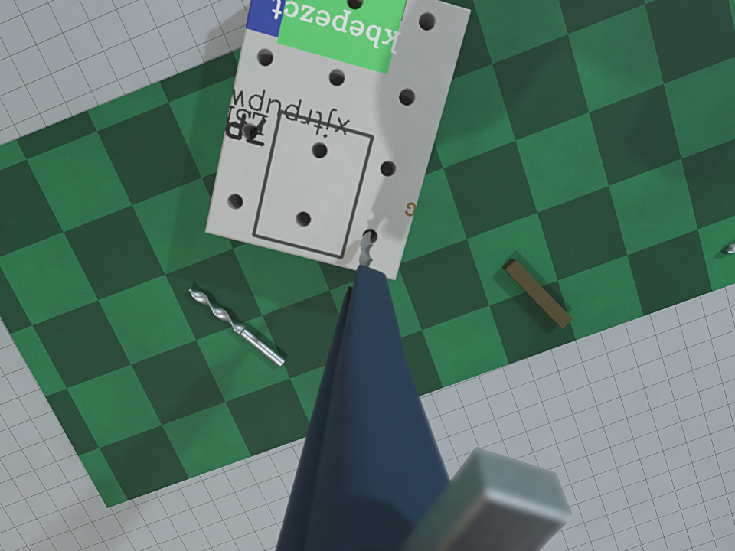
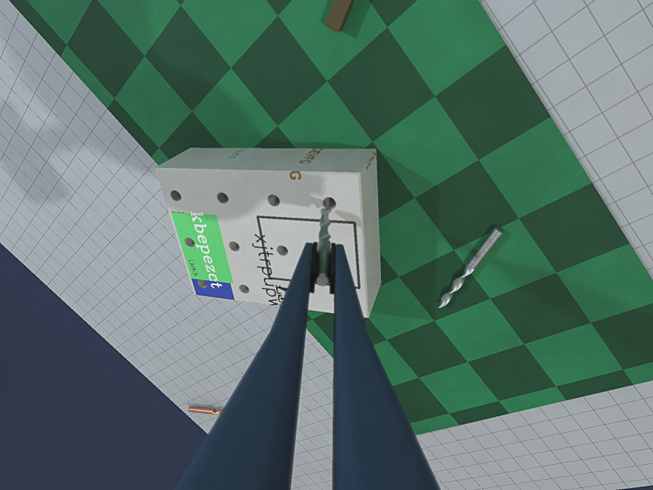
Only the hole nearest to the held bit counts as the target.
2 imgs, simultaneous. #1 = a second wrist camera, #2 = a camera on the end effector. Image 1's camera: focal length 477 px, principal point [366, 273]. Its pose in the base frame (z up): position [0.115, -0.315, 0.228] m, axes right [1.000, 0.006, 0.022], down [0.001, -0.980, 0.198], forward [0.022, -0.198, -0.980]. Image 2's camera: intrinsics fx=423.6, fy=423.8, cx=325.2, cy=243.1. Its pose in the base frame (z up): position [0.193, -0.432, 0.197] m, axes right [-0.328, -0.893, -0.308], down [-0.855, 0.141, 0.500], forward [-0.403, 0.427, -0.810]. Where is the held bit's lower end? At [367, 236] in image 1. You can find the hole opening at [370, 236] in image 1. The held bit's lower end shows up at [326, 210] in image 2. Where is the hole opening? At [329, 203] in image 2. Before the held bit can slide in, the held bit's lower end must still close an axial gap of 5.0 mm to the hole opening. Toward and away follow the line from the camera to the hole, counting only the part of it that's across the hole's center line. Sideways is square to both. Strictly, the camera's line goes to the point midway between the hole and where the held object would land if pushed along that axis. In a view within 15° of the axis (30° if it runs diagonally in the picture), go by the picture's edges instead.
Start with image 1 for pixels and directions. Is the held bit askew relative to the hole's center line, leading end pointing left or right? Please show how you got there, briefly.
Leading end at [367, 236]
20 mm back along its center line: [366, 255]
If it were straight, that would be at [368, 242]
The difference has a component of 2.1 px left
At about 2.39 px/mm, that's 2.1 / 2.39 = 0.9 mm
Its tail end leans asin(0.9 / 20) = 3° that way, so its leading end points right
Final answer: right
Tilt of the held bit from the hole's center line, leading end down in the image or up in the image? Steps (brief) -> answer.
Leading end at [367, 236]
20 mm back along its center line: [366, 255]
If it were straight, that would be at [368, 242]
The difference has a component of 13.7 px down in the image
At about 2.37 px/mm, that's 13.7 / 2.37 = 5.8 mm
Its tail end leans asin(5.8 / 20) = 17° that way, so its leading end points up in the image
Final answer: up
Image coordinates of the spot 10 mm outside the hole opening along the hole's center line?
[370, 239]
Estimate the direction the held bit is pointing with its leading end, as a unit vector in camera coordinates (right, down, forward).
[0.02, -0.47, 0.88]
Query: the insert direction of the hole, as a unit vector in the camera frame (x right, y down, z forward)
[-0.02, -0.20, 0.98]
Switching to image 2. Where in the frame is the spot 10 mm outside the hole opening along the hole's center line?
[323, 212]
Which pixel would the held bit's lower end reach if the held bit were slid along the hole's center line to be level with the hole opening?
[329, 206]
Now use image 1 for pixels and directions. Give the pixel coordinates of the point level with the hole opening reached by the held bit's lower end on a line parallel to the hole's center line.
[367, 235]
